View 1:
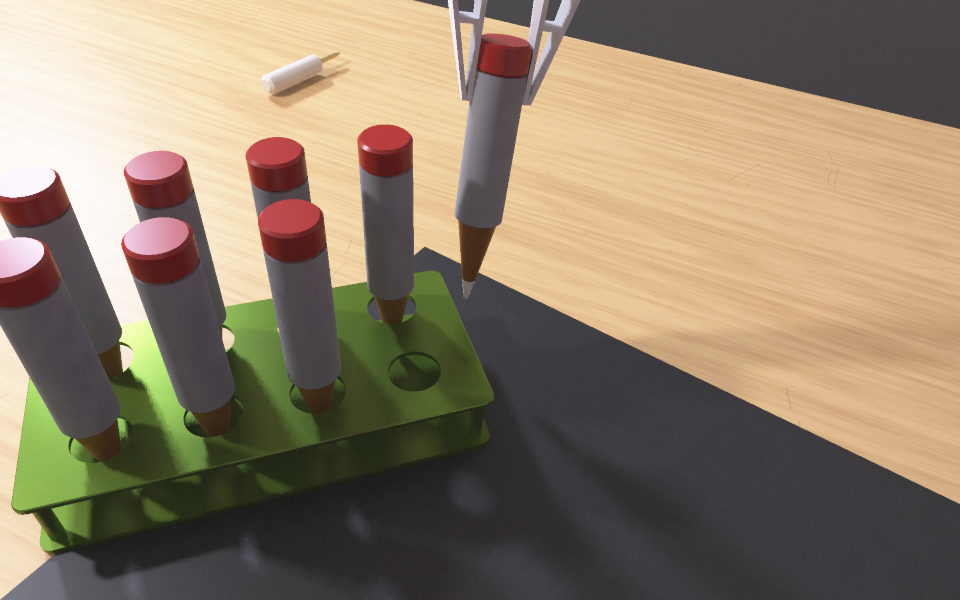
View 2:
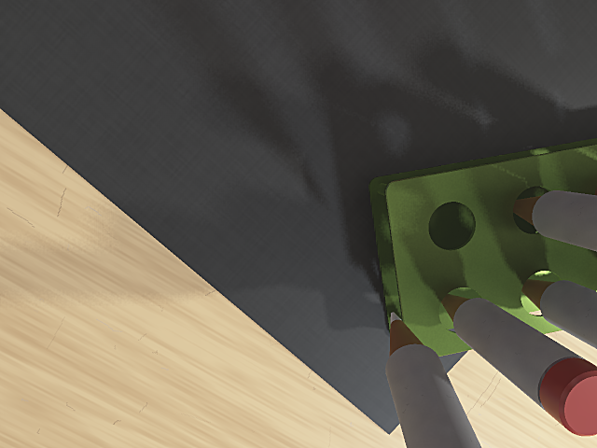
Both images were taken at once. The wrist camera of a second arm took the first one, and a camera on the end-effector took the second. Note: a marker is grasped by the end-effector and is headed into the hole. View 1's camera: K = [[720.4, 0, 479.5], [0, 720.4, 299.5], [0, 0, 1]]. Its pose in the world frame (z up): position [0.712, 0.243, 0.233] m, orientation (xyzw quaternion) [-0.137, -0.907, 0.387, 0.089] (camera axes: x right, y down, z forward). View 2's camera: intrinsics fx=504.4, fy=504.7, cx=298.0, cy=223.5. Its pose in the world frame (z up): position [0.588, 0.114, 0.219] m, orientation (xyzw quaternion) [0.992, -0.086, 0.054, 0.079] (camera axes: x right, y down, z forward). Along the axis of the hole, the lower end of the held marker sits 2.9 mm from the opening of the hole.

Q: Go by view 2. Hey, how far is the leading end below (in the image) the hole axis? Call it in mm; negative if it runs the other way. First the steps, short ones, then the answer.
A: Leading end at (393, 314), hole at (452, 226)
Gap along the axis ≈ 2.9 mm
Pushed straight in, it lands at (390, 312)
Its miss has a component of 84.1 px down in the image
Scale that way ≈ 2.4 px/mm
Offset = 84.1 / 2.4 = 35.0 mm
=> 35.0
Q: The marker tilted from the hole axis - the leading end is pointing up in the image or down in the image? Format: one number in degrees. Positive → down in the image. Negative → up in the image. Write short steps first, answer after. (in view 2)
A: Leading end at (393, 314)
50 mm back along its center line: (422, 393)
If it were straight, that would be at (442, 367)
The difference has a component of 26.3 px down in the image
At about 3.07 px/mm, that's 26.3 / 3.07 = 8.6 mm
Its rear end leans asin(8.6 / 50) = 10° that way, so its leading end points up in the image
=> -10
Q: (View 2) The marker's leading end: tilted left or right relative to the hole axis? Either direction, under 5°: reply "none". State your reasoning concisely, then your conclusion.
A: Leading end at (393, 314)
50 mm back along its center line: (422, 393)
If it were straight, that would be at (442, 367)
The difference has a component of 18.0 px left
At about 3.13 px/mm, that's 18.0 / 3.13 = 5.8 mm
Its rear end leans asin(5.8 / 50) = 7° that way, so its leading end points right
=> Right
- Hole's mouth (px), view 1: (414, 371)
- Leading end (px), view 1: (465, 297)
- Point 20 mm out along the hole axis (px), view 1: (414, 334)
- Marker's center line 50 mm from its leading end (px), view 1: (483, 186)
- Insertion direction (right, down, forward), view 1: [-0.05, 0.73, 0.68]
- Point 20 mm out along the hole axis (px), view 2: (475, 234)
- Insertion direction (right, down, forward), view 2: [-0.12, -0.15, 0.98]
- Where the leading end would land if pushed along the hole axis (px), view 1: (465, 302)
